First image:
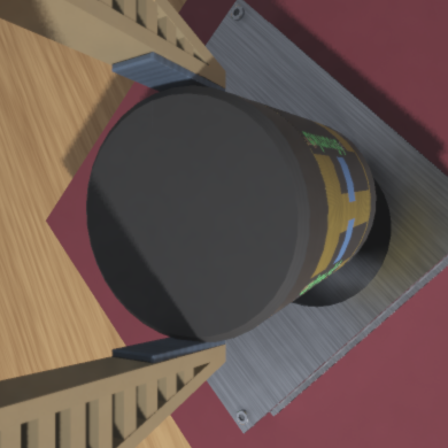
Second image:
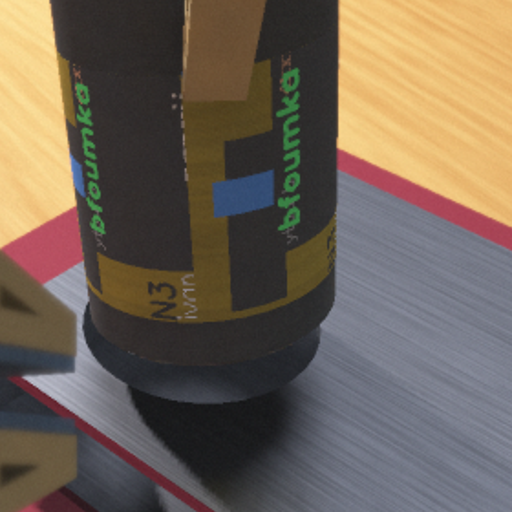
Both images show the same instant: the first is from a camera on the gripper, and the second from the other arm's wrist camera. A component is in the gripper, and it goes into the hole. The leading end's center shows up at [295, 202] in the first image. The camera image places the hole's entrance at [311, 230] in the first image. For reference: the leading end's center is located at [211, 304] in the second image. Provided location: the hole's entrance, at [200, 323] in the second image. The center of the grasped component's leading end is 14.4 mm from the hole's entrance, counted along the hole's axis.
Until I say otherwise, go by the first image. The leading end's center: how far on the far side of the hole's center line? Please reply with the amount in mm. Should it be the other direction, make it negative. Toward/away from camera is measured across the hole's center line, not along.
2.9

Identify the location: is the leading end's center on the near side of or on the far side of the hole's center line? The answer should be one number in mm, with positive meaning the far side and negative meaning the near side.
2.9

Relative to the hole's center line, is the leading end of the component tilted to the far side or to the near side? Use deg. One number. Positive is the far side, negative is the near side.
8.0

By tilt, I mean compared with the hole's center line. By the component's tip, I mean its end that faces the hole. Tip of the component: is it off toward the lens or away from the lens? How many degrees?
Away from the lens, 8.0°

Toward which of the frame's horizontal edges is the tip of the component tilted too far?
Toward the top edge

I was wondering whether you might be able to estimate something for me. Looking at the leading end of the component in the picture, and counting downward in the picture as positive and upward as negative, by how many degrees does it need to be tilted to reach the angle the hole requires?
+6.9°

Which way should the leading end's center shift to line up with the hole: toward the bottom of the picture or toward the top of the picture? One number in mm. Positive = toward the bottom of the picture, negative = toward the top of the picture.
9.9

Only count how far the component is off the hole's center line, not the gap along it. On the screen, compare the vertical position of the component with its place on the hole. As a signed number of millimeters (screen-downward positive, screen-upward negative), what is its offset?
-9.9 mm

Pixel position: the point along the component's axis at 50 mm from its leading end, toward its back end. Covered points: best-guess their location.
[244, 210]

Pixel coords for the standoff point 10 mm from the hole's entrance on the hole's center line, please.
[302, 228]

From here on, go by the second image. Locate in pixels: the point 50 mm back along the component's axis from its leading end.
[199, 113]

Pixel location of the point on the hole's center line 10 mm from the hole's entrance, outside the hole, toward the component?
[203, 293]

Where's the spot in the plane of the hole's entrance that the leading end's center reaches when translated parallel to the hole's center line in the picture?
[207, 348]

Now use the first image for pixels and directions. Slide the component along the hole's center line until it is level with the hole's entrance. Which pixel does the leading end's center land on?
[309, 205]

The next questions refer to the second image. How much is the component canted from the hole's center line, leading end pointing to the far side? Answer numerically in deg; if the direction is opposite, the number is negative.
-7.4

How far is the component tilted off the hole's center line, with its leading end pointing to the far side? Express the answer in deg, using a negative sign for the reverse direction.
-7.4
